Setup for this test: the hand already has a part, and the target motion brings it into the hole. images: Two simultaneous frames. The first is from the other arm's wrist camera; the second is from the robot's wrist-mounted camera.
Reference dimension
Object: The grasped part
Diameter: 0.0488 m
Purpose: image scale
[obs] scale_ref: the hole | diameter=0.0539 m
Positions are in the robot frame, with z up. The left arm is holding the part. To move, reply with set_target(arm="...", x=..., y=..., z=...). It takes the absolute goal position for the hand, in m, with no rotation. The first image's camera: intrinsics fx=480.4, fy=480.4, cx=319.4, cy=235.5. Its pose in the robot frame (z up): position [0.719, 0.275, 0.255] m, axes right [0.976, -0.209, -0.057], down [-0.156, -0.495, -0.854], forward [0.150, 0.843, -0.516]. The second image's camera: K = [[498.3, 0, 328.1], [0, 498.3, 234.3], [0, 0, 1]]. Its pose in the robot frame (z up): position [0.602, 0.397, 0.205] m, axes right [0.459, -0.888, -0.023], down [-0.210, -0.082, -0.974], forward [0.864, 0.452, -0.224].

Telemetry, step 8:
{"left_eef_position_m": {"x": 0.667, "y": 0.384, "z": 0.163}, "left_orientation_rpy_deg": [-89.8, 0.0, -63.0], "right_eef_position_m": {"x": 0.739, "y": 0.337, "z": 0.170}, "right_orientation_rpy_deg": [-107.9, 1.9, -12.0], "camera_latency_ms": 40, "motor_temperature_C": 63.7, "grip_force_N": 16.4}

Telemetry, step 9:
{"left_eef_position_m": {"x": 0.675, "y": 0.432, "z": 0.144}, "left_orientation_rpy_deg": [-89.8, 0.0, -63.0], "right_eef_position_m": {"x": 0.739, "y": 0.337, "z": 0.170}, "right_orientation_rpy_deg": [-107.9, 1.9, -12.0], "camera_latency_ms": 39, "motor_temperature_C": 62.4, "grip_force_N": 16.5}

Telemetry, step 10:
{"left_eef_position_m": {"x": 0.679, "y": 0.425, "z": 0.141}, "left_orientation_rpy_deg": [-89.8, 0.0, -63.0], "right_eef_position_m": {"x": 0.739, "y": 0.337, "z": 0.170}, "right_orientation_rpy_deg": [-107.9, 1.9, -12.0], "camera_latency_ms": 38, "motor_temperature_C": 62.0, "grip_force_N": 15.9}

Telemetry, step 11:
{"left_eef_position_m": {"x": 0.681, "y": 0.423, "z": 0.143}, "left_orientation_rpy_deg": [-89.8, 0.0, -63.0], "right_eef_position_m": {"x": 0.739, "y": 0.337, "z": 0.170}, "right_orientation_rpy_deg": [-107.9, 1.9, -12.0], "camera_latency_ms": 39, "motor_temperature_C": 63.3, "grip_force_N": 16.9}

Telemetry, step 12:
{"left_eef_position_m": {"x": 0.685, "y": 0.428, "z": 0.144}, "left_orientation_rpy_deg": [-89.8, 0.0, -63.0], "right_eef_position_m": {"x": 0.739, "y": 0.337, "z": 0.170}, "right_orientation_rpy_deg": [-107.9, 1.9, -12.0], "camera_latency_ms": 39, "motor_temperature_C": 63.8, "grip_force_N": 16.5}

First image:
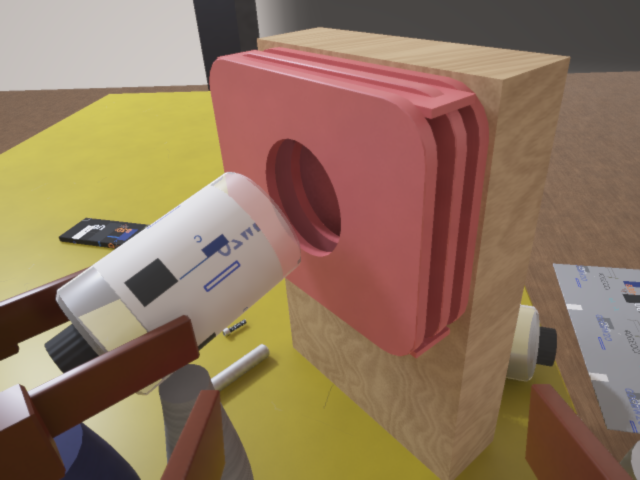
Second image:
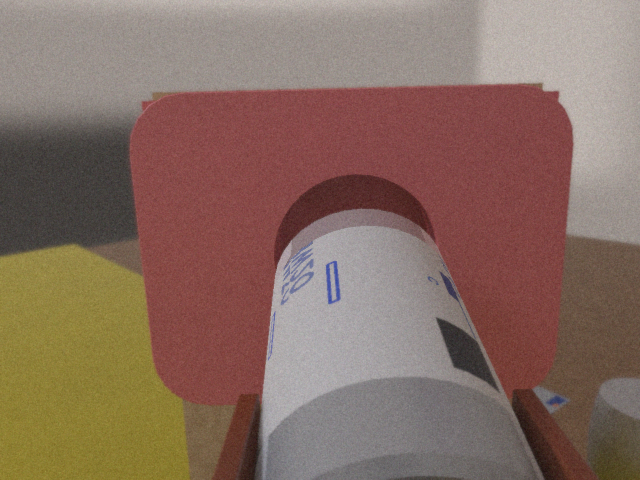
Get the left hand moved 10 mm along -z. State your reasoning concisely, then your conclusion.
Now at {"x": 0.685, "y": 0.428, "z": 0.144}
Move by {"x": 0.000, "y": 0.000, "z": -0.010}
x: 0.685 + 0.000 = 0.685
y: 0.428 + 0.000 = 0.428
z: 0.144 - 0.010 = 0.134
Answer: set_target(arm="left", x=0.685, y=0.428, z=0.134)
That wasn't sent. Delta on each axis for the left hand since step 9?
{"x": 0.010, "y": -0.004, "z": 0.000}
